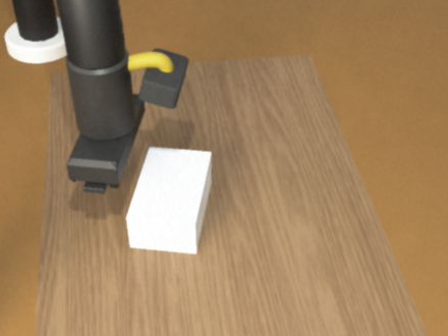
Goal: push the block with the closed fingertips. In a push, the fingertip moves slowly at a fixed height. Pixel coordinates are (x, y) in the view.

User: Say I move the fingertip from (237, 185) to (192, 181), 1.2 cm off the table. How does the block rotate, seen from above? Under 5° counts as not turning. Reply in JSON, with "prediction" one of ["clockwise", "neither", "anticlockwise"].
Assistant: {"prediction": "anticlockwise"}

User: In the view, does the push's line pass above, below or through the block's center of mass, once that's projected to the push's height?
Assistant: Above it

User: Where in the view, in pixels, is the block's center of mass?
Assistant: (171, 198)

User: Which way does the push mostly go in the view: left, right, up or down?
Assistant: left
